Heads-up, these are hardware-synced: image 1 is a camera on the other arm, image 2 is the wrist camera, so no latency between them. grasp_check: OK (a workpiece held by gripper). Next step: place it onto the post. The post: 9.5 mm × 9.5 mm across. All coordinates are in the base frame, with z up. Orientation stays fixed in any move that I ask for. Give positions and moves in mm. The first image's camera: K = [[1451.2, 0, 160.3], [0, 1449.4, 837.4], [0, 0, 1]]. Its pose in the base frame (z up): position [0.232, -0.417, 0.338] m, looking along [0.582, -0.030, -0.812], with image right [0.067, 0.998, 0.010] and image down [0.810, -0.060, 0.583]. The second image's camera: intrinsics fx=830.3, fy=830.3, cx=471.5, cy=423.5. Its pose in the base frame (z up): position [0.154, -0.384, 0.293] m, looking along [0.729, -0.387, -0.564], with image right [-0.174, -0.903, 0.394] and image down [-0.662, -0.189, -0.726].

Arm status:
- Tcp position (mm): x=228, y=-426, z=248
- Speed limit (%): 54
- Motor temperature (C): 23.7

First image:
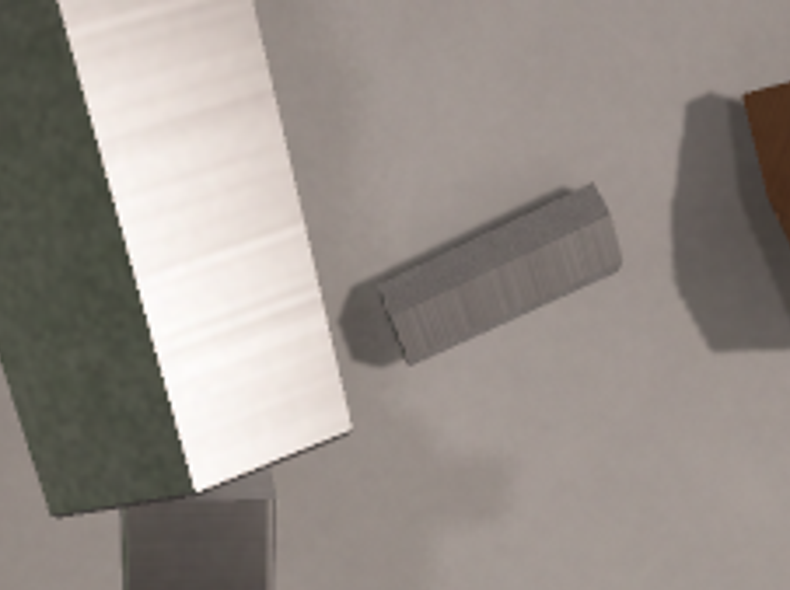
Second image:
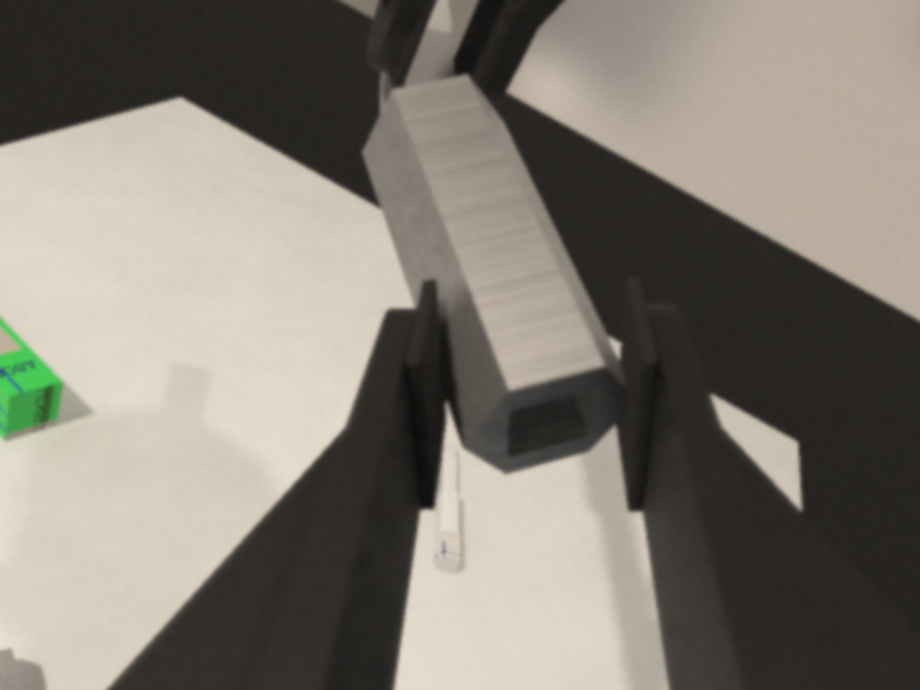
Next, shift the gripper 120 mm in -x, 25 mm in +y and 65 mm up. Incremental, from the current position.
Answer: x=-120, y=25, z=65

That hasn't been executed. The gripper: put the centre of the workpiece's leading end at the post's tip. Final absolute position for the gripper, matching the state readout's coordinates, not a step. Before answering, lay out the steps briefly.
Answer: Now at x=228, y=-426, z=248
Move by x=3, y=0, z=-5
x: 228 + 3 = 231
y: -426 + 0 = -426
z: 248 - 5 = 243
So: x=231, y=-426, z=243
